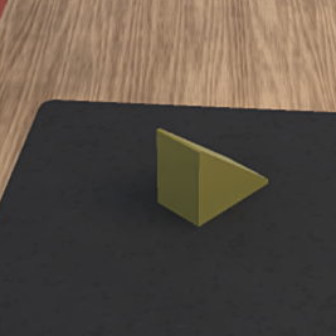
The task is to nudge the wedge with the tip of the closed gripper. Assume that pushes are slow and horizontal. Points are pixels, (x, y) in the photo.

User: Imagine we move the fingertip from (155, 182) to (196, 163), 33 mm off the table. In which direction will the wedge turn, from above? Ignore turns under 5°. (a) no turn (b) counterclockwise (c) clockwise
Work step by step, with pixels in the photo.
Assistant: In the photo, it goes mostly right.
The center of mass is at (203, 174). Projected to the push's height, it's at (203, 147).
The push's line passes below the center of mass.
Pushing right, below the center of mass, turns it counterclockwise.
Answer: b
